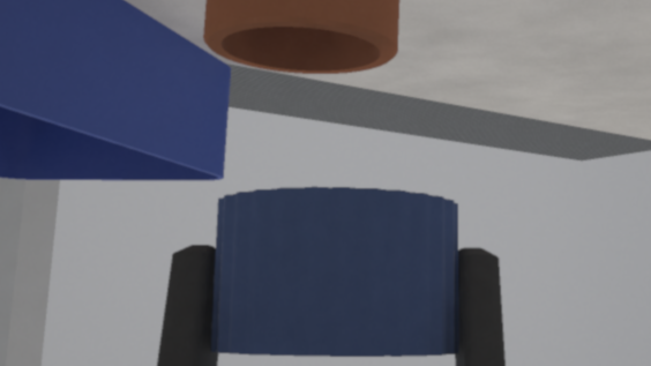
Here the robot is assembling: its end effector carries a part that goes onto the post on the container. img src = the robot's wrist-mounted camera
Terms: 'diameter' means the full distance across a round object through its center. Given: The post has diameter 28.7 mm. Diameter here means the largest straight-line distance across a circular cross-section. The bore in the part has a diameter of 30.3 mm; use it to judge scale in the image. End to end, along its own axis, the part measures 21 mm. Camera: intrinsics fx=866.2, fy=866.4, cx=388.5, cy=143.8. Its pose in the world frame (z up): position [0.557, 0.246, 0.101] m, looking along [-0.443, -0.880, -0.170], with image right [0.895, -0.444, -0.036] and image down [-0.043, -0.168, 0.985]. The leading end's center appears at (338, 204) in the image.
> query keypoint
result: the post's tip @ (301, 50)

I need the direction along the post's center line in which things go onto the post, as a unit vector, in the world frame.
[0.00, 0.00, -1.00]
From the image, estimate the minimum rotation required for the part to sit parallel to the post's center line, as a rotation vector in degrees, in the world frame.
[1, -2, 0]
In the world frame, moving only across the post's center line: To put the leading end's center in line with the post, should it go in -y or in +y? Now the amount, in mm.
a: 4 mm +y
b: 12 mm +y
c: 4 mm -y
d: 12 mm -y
a
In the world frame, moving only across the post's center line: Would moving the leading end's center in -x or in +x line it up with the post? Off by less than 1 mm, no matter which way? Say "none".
-x
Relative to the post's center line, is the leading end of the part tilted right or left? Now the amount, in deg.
Left, 1°
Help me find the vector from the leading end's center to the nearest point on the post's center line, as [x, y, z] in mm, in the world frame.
[-5.3, 4.0, 0.0]
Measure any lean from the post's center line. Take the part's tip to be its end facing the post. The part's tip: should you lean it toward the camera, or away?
toward
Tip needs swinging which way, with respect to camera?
Toward the camera.
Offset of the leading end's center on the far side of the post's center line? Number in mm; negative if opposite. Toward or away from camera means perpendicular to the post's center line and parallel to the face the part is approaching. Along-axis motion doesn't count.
1
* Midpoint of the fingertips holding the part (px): (338, 261)
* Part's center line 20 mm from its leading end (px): (335, 346)
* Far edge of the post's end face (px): (302, 73)
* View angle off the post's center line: 74°
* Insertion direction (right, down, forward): [0.04, -0.98, 0.17]
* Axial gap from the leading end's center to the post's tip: 23 mm
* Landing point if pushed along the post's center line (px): (345, 54)
